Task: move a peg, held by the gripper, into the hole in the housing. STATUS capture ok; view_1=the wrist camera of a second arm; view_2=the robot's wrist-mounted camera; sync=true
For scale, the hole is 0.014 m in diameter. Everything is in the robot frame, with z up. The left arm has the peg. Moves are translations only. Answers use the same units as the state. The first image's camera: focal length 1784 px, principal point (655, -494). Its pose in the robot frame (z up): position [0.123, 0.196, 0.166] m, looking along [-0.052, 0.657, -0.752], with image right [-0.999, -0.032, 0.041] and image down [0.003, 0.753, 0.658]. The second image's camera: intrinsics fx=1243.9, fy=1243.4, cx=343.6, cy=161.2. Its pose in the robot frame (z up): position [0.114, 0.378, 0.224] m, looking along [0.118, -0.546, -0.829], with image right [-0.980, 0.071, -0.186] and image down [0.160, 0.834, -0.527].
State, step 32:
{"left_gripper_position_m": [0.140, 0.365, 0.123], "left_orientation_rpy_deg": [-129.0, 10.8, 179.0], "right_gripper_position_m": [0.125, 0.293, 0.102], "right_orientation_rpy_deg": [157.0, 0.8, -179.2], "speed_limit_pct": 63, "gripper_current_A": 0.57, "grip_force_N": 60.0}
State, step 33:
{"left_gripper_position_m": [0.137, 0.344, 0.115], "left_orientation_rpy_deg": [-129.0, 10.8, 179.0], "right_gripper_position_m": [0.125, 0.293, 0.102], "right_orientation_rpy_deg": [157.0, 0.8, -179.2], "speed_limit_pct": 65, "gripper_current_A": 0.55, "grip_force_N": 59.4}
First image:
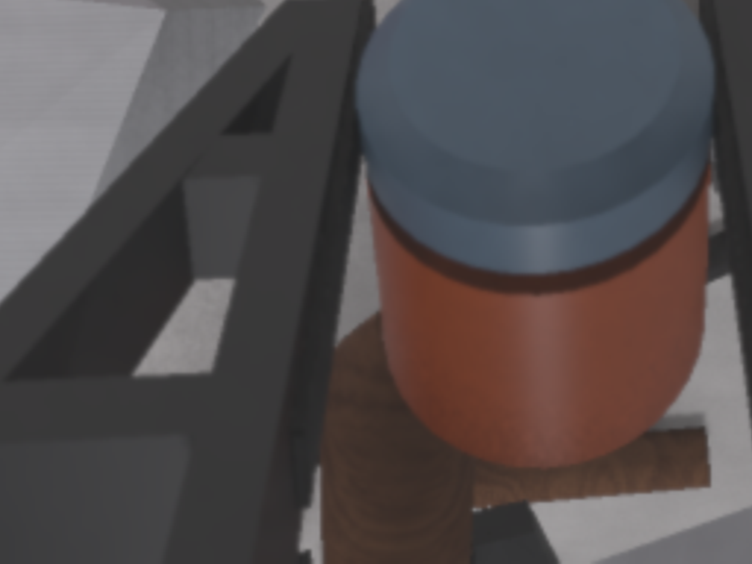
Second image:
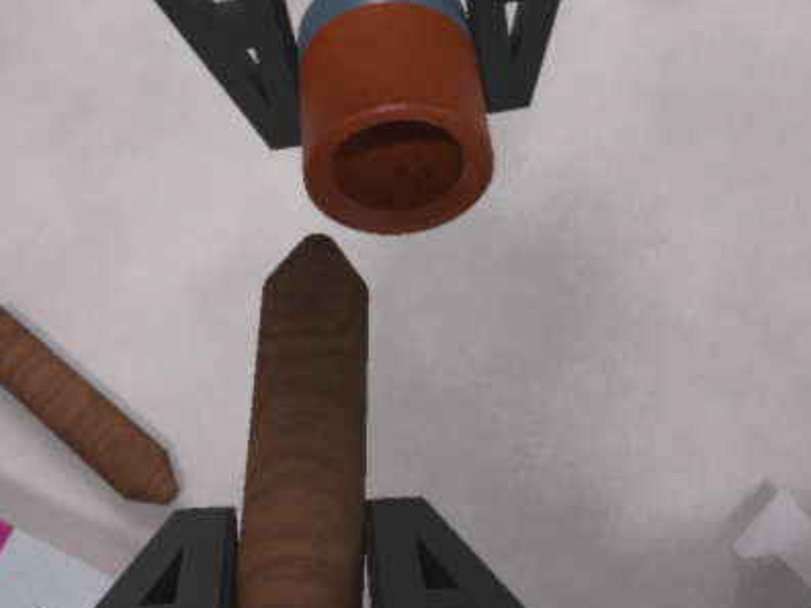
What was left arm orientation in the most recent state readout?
[-129.0, 10.8, 179.0]

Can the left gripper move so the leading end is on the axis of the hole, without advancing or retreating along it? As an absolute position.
[0.127, 0.343, 0.118]
